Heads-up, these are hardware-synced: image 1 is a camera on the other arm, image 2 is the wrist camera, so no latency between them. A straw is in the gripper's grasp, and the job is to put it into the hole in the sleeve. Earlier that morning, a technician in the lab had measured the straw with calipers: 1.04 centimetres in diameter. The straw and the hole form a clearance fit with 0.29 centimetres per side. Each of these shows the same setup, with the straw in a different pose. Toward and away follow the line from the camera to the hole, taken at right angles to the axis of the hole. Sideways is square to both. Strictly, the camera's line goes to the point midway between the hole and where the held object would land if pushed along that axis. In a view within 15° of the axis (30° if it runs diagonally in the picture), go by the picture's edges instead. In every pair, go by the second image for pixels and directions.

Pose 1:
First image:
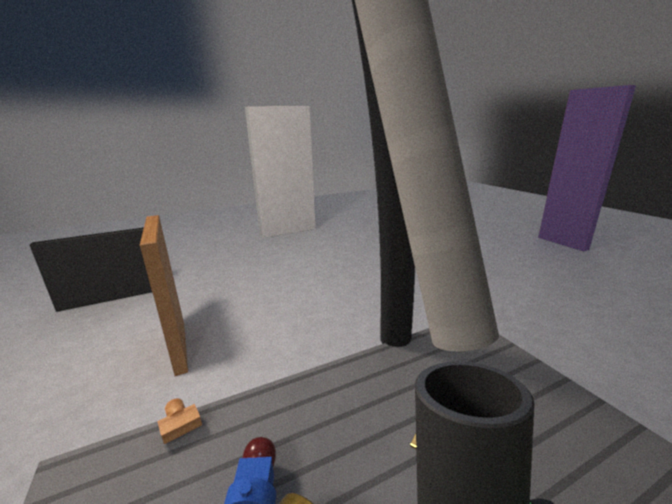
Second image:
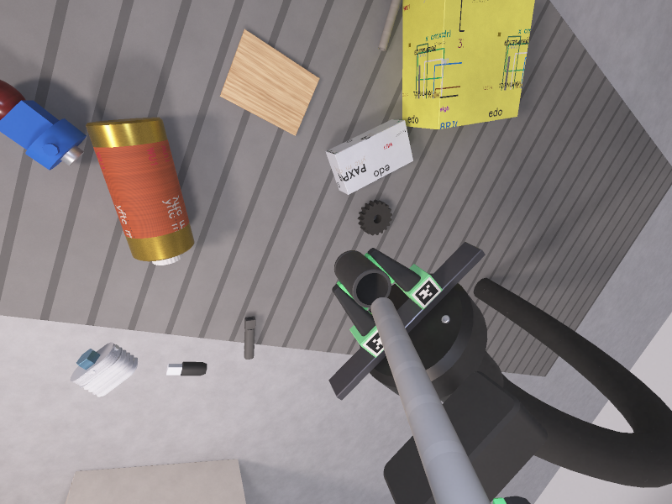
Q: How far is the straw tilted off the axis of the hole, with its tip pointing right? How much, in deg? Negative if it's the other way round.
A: +10
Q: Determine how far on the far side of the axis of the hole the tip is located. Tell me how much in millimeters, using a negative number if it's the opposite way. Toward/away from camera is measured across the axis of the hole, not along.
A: +3.6

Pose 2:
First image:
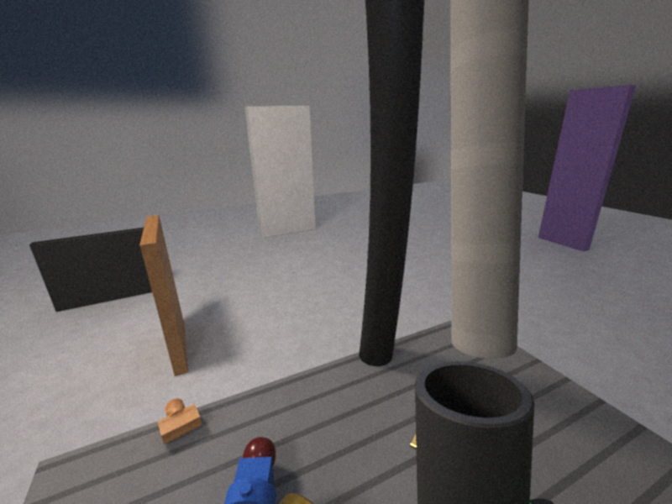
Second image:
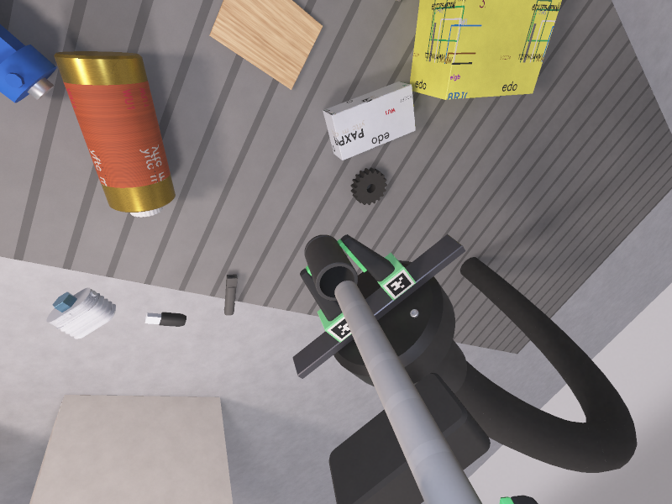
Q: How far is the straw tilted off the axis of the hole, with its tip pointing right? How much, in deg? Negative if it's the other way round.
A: 0

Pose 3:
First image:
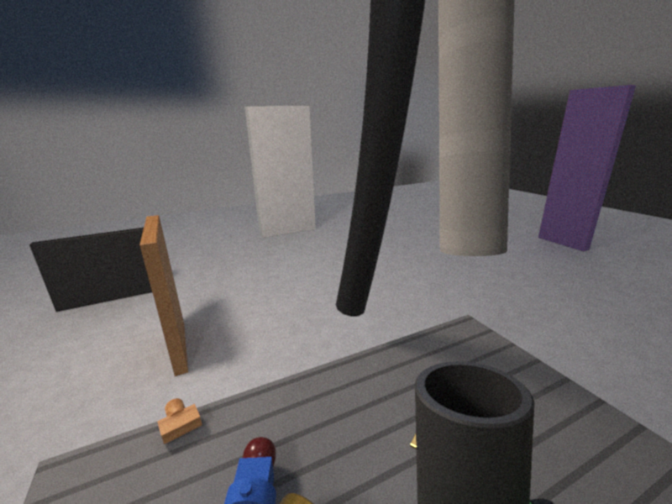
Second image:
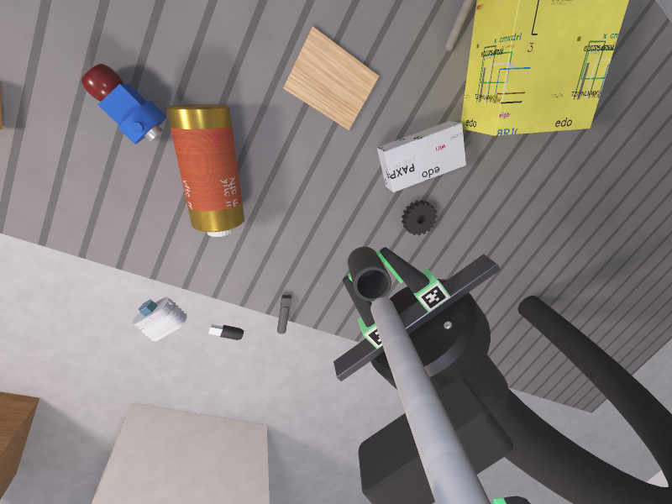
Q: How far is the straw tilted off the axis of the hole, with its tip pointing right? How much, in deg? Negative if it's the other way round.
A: 0
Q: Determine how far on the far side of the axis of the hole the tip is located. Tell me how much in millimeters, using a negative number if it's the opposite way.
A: 0.0

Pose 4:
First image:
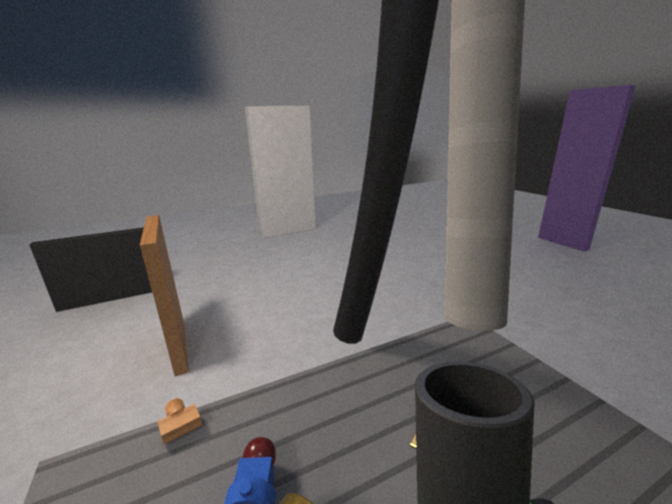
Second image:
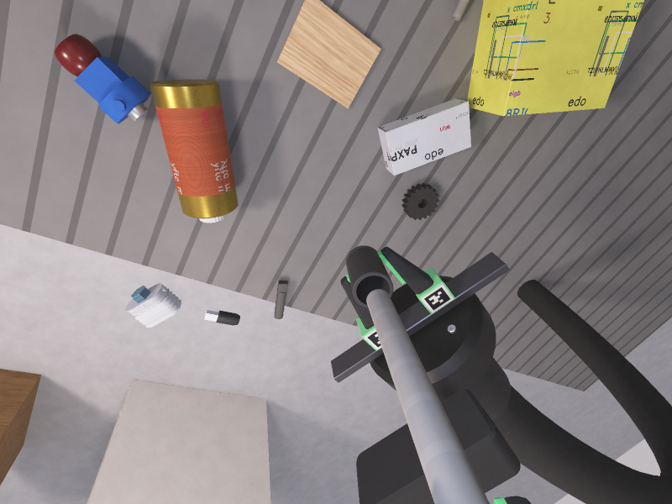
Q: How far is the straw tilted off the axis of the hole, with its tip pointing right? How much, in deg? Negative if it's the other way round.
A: -1
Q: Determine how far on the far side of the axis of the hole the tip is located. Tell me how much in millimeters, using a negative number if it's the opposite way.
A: -2.3

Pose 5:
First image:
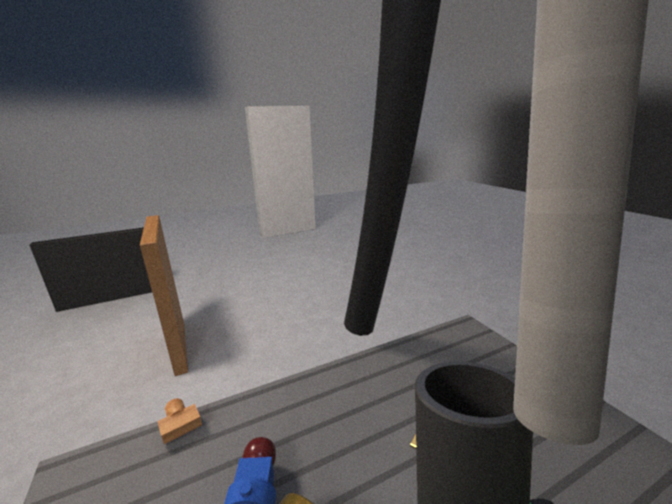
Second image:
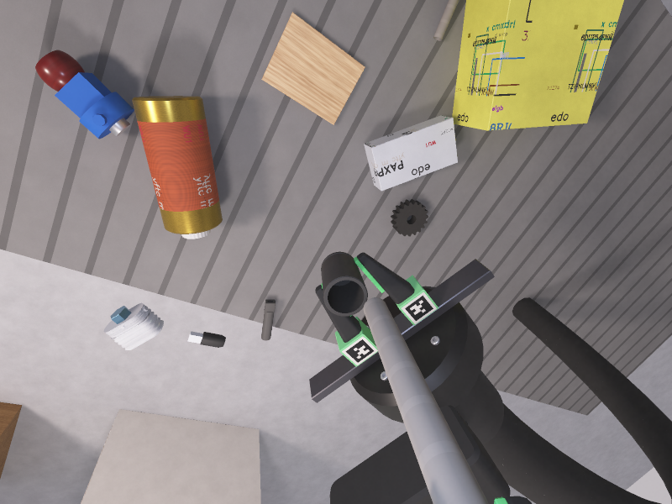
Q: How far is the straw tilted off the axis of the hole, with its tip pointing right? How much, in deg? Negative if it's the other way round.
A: -1
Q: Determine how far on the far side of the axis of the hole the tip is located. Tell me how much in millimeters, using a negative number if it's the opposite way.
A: +8.4
